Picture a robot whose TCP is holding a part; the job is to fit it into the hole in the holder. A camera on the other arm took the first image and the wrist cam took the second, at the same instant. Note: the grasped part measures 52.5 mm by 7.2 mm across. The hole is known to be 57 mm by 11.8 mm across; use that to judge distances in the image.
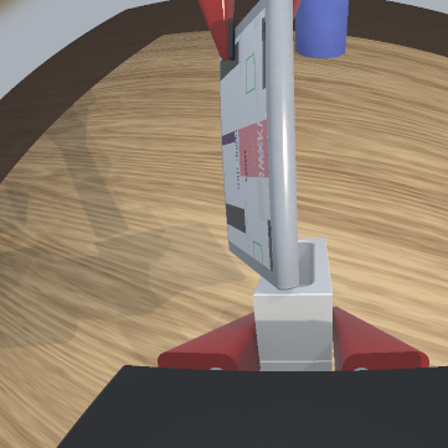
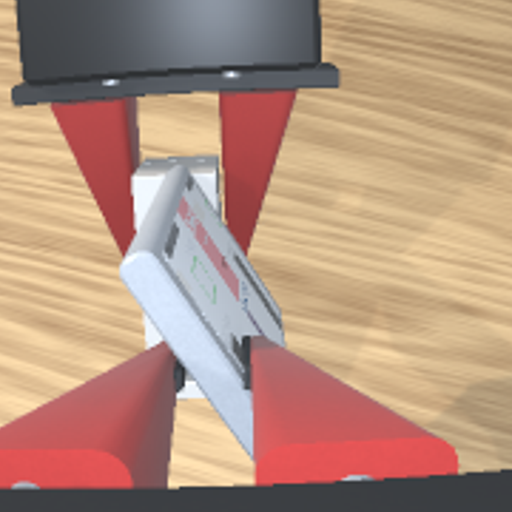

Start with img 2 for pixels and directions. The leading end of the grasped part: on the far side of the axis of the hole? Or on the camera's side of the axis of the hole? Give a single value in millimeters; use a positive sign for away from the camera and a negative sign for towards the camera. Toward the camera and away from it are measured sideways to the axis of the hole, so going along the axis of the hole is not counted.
-16.2
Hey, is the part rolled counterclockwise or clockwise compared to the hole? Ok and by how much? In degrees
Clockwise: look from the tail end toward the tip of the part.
30° counterclockwise
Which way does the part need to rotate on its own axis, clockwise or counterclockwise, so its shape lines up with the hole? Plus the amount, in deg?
30° clockwise
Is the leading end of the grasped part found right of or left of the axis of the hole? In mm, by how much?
10.0 mm right
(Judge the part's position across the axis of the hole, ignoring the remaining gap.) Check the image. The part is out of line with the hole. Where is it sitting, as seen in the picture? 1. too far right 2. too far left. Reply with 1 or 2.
1
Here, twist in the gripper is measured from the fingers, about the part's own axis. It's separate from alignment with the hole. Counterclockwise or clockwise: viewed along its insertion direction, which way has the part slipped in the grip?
It has slipped counterclockwise in the grip.
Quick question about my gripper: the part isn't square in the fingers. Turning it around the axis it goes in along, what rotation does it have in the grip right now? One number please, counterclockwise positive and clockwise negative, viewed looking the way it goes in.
30°
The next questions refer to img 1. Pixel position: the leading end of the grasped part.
(258, 265)
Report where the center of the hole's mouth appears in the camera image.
(297, 258)
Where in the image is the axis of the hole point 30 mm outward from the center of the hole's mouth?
(295, 180)
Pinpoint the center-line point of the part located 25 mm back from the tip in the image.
(253, 193)
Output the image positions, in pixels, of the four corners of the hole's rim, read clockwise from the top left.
(288, 241), (313, 240), (313, 286), (274, 286)
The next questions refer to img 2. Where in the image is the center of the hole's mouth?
(181, 292)
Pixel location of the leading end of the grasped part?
(224, 246)
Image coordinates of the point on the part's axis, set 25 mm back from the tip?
(222, 274)
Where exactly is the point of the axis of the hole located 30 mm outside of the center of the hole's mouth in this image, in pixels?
(172, 332)
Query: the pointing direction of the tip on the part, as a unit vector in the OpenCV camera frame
[0.01, -0.36, 0.93]
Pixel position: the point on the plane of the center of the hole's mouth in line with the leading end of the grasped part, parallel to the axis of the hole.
(224, 244)
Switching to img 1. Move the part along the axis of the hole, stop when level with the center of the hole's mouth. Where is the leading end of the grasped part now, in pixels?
(258, 271)
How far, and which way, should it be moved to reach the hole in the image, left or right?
14.6 mm right
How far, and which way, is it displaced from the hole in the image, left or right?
14.6 mm left
